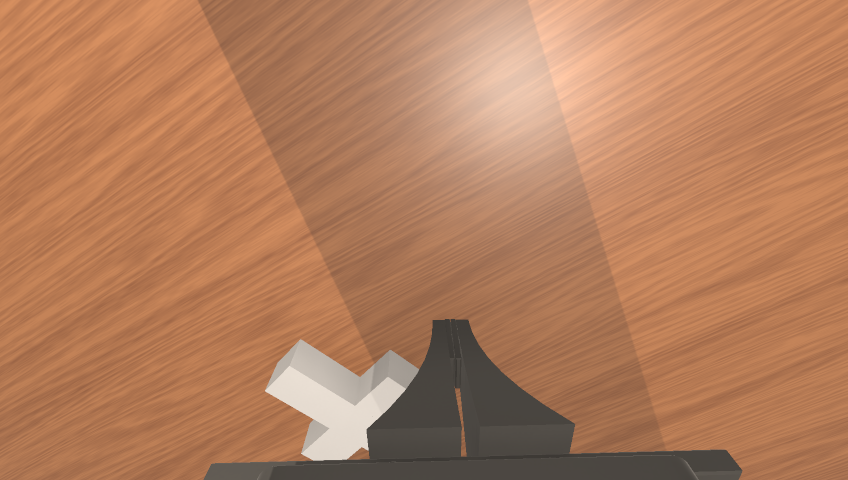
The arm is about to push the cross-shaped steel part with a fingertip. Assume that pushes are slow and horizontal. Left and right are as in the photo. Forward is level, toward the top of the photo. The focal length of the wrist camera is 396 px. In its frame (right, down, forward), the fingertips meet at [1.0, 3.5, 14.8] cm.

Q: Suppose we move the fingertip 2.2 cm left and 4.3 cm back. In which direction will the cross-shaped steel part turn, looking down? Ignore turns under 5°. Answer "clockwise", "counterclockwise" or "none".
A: clockwise

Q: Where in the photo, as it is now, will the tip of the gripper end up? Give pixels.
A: [395, 416]
